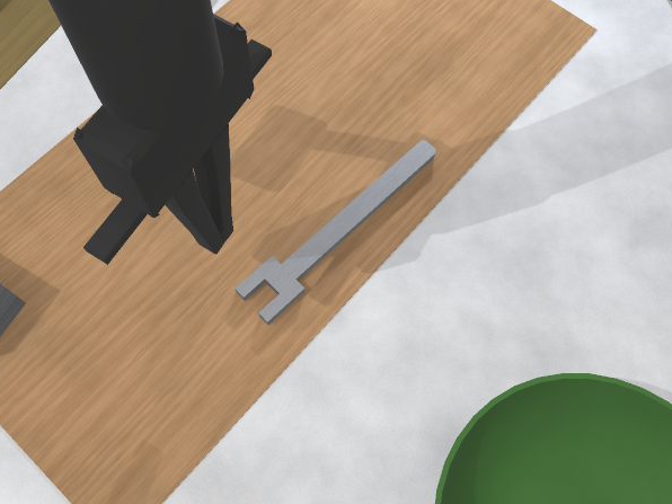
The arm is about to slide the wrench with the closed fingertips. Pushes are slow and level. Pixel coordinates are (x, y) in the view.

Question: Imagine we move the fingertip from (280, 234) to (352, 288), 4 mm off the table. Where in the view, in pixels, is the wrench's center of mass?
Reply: (336, 230)

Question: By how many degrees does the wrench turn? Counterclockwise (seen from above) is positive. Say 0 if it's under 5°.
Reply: 31
